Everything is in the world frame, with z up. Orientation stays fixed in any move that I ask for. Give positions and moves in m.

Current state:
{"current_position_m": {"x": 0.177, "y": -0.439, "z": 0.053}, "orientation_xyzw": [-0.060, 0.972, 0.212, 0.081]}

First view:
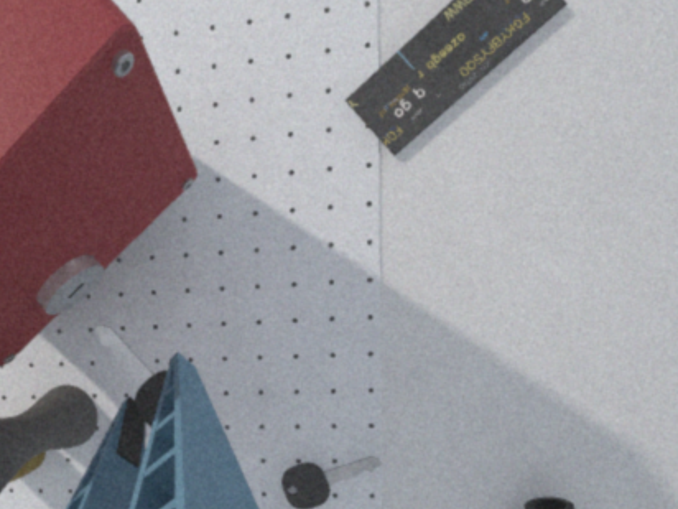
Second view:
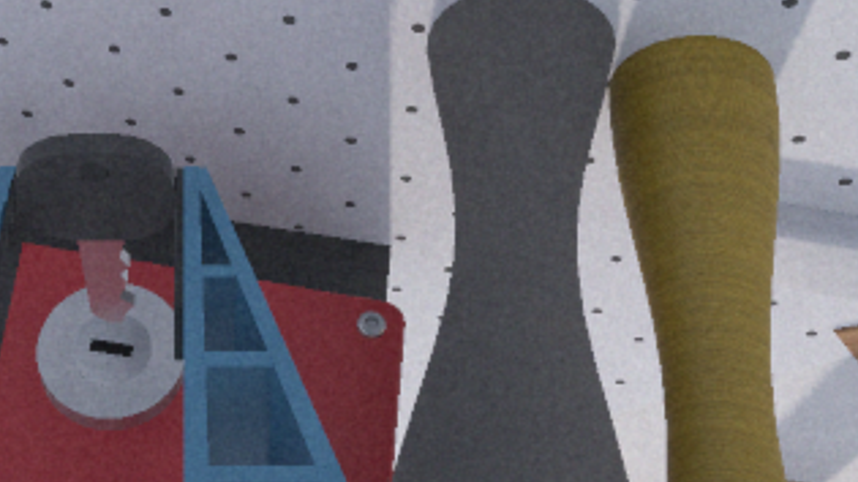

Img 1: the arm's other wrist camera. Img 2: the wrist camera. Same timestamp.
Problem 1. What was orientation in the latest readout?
[-0.060, 0.972, 0.212, 0.081]
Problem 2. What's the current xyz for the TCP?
{"x": 0.177, "y": -0.439, "z": 0.053}
